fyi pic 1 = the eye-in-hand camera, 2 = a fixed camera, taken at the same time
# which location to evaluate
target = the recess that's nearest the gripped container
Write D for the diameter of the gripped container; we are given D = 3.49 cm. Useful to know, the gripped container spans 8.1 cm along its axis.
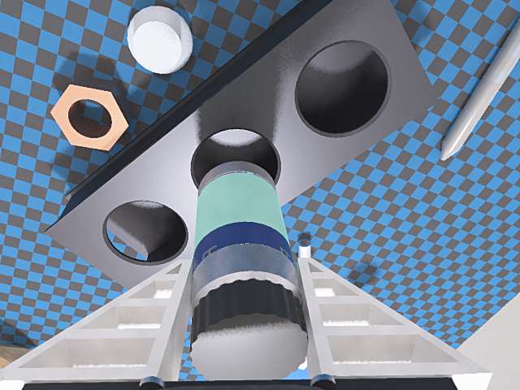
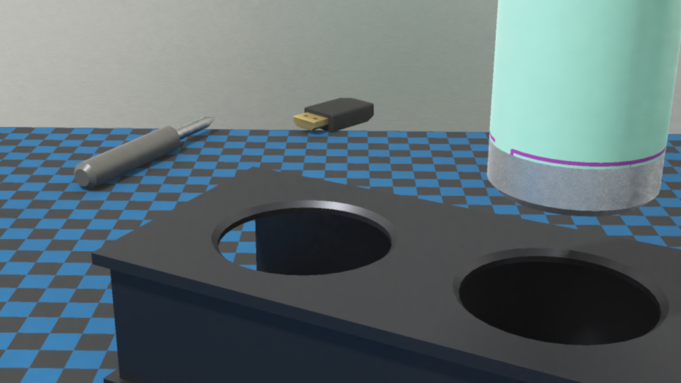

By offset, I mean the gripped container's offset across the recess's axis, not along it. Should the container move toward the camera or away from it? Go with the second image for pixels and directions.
toward

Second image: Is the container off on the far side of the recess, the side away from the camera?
Yes

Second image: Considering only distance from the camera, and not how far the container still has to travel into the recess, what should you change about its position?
Move it closer to the camera
